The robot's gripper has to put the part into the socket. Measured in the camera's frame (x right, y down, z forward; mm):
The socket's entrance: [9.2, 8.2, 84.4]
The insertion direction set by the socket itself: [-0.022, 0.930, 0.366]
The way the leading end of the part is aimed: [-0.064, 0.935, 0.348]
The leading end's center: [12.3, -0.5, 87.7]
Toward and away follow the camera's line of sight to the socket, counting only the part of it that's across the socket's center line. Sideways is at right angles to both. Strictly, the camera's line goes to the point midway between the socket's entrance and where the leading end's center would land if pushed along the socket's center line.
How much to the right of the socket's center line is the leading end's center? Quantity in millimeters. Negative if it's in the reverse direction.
2.0
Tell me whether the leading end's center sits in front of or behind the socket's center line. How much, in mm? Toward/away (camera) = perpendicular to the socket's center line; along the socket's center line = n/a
6.6 mm behind
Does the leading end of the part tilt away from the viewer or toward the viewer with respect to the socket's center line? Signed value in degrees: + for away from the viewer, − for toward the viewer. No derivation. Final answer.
-1
